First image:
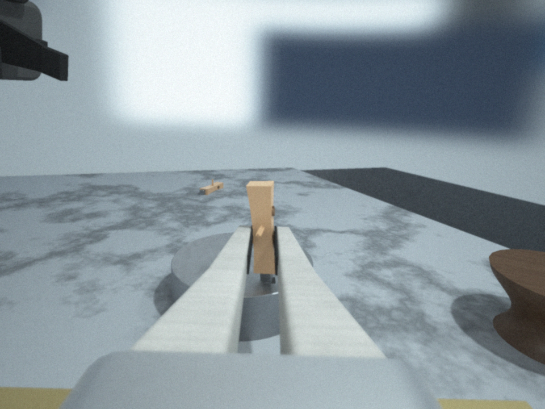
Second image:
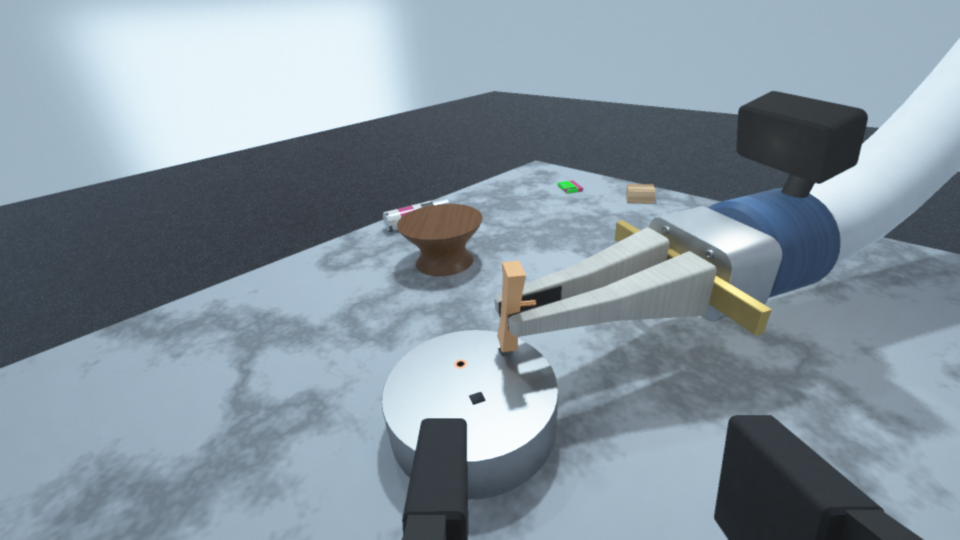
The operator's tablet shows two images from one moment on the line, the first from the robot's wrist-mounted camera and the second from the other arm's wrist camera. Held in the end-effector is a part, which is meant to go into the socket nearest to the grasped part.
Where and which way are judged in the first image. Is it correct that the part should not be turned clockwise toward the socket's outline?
Yes

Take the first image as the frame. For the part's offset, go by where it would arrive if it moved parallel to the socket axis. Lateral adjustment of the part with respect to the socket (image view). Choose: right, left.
Right

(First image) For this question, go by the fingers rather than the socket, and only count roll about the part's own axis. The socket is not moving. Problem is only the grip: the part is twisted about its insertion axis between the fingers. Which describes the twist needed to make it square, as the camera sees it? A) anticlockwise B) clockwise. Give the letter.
A

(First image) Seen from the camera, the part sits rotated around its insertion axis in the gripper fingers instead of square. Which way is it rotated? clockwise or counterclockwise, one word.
clockwise

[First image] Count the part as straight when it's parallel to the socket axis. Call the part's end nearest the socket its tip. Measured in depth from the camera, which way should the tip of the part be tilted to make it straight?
Toward the camera

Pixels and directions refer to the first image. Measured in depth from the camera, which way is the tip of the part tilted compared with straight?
Away from the camera

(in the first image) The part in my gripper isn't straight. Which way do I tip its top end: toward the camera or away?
Away from the camera.

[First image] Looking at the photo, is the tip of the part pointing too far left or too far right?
It's pointing too far right.
